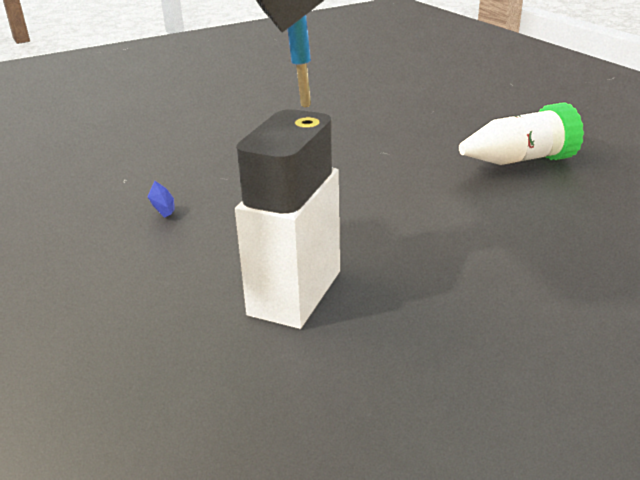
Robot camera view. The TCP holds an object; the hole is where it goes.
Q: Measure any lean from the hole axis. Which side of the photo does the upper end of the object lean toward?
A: The left.
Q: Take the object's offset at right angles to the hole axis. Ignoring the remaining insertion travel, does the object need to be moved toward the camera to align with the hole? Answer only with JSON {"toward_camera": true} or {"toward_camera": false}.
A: {"toward_camera": false}
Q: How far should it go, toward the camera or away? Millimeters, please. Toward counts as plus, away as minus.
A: -3.7 mm
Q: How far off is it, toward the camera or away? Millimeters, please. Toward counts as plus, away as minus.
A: +3.7 mm
